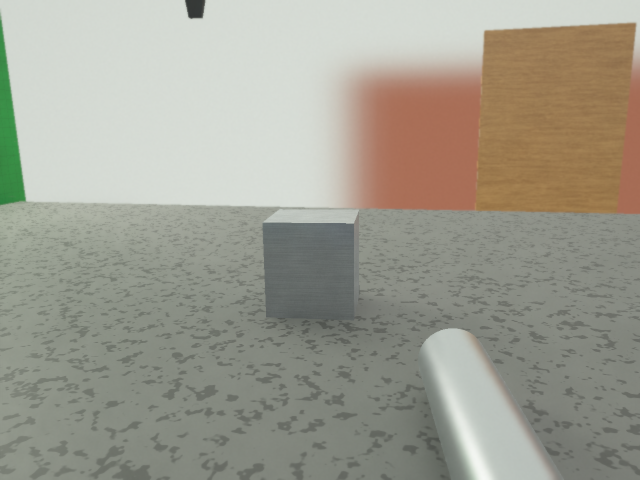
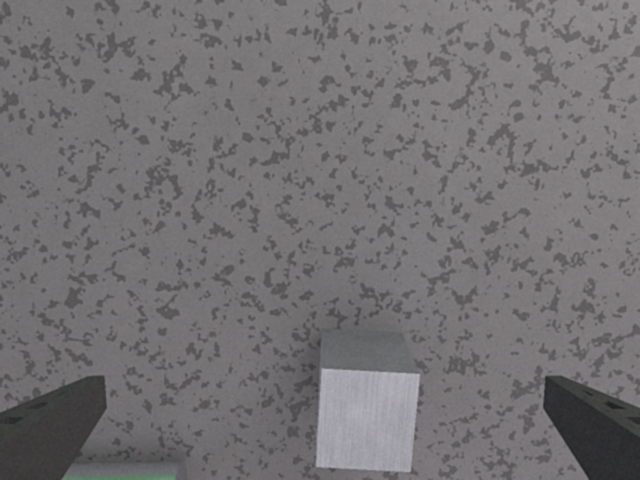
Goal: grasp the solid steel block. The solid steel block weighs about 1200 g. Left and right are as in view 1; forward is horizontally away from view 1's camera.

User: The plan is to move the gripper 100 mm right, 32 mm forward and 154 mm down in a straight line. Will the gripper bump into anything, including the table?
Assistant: No.
